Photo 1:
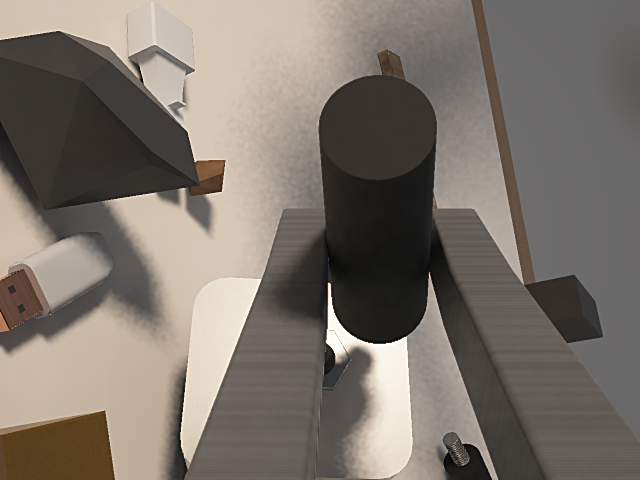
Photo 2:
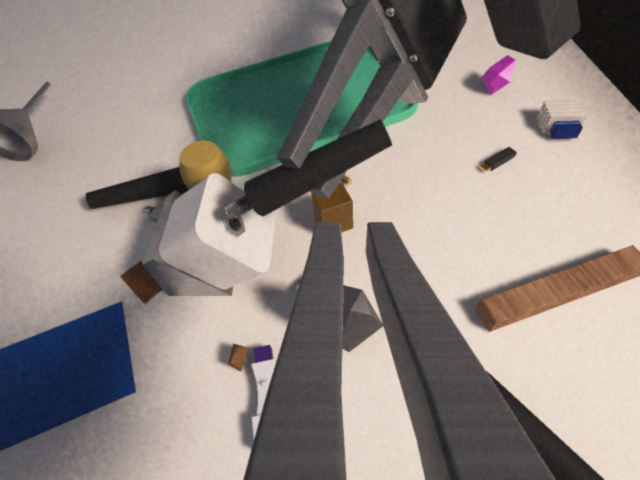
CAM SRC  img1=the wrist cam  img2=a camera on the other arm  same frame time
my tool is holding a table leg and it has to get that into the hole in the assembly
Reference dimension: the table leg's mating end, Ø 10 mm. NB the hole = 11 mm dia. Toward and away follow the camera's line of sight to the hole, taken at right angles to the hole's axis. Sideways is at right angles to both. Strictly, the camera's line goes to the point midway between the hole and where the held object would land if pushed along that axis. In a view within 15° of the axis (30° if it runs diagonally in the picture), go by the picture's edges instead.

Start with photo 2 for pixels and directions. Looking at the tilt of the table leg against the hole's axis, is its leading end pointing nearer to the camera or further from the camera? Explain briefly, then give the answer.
If it were straight, the table leg would be seen about 47° from end-on
It's seen about 61° from end-on
Its rear end leans 61 - 47 = 14° further from the camera, so its leading end points nearer to the camera
=> Nearer

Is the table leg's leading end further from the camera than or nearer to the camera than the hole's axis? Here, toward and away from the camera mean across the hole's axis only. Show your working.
Photo 2: leading end at (229, 212), hole at (234, 223)
Photo 1: leading end at (379, 315), hole at (316, 357)
Let g be the gap along the axis, d the offset away from photo 2's camera, and s the offset downward in photo 2
s ≈ -8.3 mm
In photo 2 it looks 0.9 mm out along the axis: 0.73 g + 0.68 d + 0.01 s = 0.9
In photo 1 it looks 16.3 mm out along the axis: 0.34 g - 0.89 d + 0.31 s = 16.3
Solving: g = 15.6 mm, d = -15.3 mm
=> Nearer
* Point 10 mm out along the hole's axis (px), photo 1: (320, 345)
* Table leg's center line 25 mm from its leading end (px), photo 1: (379, 291)
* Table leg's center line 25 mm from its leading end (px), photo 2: (262, 195)
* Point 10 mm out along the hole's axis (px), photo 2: (244, 218)
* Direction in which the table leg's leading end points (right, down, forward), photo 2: [-0.87, 0.38, 0.32]
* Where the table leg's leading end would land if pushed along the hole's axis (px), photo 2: (214, 221)
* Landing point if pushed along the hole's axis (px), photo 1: (369, 335)

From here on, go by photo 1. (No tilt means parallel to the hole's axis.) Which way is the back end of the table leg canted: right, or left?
It's canted left.
